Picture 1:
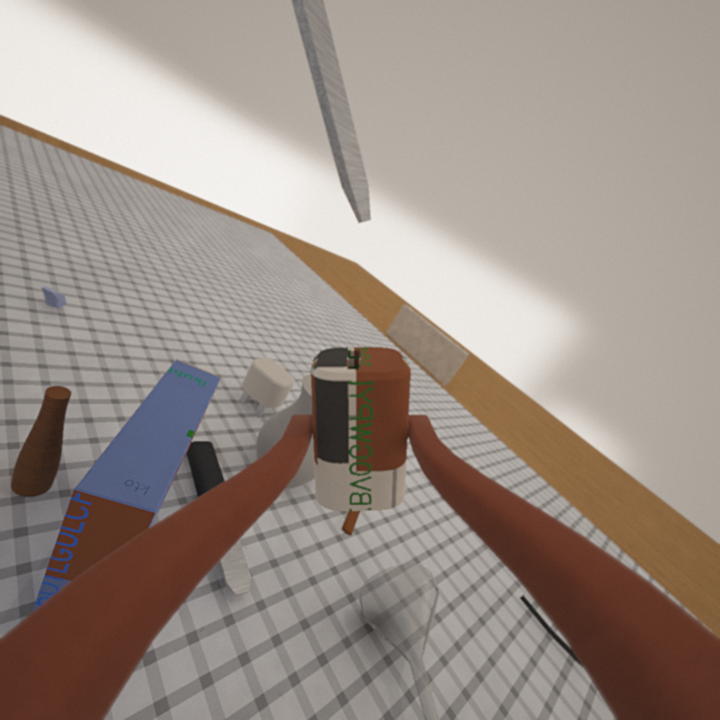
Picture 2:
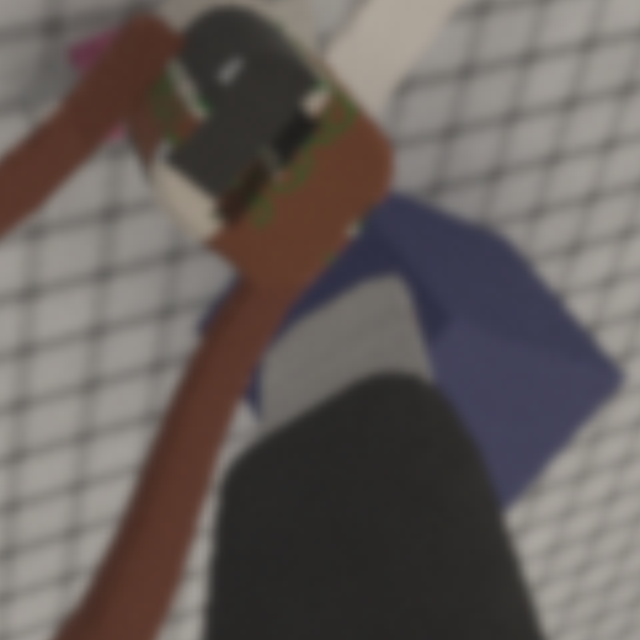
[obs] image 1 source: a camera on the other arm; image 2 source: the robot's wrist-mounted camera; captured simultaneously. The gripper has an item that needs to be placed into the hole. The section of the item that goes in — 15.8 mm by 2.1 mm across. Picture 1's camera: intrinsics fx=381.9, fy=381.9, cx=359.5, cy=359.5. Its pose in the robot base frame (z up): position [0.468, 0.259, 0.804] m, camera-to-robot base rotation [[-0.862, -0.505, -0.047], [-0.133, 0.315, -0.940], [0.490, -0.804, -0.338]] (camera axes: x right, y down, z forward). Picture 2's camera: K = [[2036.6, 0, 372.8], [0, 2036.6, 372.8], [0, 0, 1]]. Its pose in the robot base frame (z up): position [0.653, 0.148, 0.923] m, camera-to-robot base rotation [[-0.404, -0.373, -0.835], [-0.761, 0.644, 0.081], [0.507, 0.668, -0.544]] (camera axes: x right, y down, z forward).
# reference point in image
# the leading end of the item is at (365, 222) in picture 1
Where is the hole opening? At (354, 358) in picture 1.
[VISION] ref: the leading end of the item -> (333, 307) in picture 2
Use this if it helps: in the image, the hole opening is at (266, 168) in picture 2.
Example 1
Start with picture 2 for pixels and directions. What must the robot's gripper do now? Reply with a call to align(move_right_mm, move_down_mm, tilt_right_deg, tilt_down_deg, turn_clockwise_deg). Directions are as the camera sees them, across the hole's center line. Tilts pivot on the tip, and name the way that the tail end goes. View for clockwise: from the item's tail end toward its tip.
align(-0.1, -3.8, 12, 10, -18)
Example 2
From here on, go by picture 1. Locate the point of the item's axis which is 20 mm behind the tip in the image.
(341, 129)
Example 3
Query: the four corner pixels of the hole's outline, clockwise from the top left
(348, 349), (358, 349), (361, 369), (348, 369)
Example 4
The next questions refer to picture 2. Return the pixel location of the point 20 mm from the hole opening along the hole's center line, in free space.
(301, 224)
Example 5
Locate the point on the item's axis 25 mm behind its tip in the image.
(339, 363)
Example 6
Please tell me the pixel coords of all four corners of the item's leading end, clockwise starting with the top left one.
(297, 323), (364, 282), (370, 291), (302, 332)
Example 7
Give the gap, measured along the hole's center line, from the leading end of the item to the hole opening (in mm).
35
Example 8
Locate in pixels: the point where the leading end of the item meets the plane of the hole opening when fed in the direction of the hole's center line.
(267, 199)
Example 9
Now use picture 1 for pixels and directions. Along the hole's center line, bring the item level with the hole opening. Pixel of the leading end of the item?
(364, 361)
